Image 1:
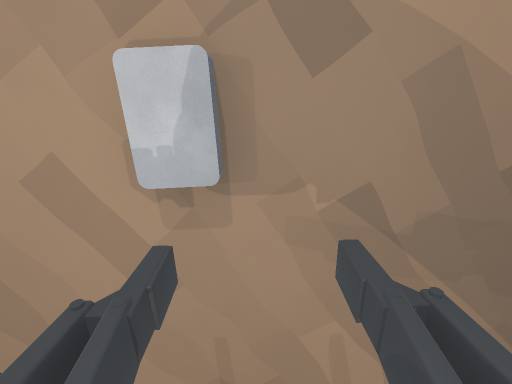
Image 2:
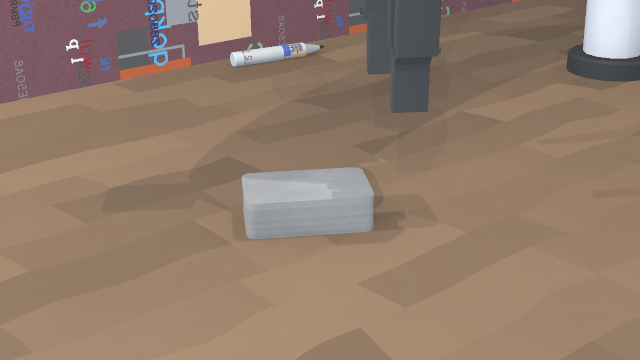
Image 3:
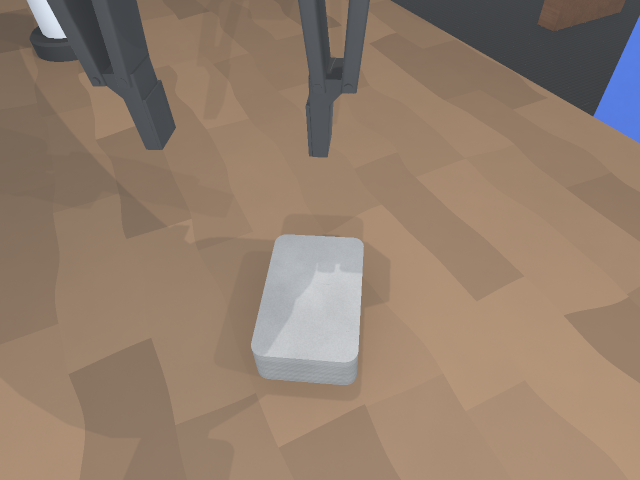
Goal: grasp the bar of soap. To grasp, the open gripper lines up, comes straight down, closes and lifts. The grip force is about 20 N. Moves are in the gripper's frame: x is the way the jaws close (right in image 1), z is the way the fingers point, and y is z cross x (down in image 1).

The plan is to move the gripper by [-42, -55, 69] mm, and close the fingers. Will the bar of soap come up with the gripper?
Yes

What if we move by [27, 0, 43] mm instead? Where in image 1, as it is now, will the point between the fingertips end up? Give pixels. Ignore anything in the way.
[294, 222]

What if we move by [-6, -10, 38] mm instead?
[245, 214]

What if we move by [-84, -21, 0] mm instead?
[89, 231]

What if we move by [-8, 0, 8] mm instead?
[242, 253]

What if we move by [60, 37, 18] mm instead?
[350, 290]

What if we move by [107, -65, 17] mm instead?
[462, 127]

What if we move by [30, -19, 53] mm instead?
[297, 192]
